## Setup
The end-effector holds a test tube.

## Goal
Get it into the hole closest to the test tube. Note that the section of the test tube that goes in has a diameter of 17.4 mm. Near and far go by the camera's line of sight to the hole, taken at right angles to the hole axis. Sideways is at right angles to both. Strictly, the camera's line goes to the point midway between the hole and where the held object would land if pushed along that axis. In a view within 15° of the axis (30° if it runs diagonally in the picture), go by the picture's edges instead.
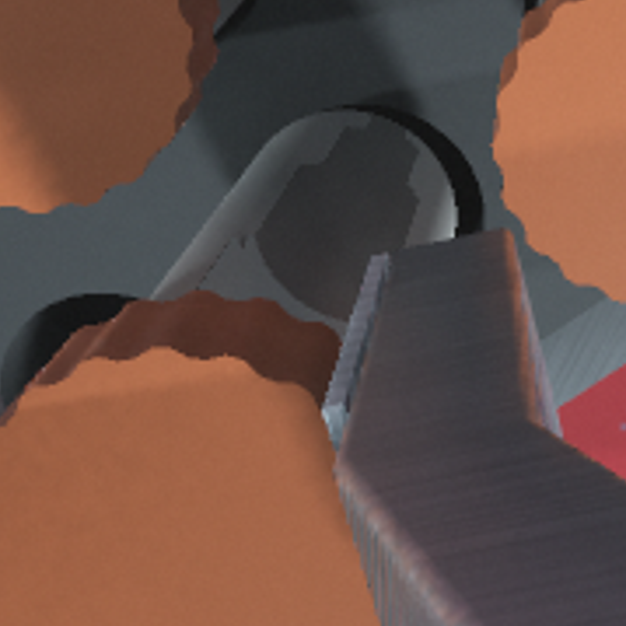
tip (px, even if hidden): [350, 211]
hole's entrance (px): [367, 217]
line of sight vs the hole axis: 21°
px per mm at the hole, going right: 12.1
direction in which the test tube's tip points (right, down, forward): [0.00, -0.33, 0.95]
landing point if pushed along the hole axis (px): [354, 201]
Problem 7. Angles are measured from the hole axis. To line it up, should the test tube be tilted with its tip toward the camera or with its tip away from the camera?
Tilt it 3° with its tip toward the camera.
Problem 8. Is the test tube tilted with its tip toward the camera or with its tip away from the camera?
It's tilted 3° with its tip away from the camera.
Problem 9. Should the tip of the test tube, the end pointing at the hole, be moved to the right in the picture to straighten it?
No
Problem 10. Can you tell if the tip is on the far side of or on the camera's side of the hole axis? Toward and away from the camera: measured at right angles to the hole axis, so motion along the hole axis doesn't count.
camera's side
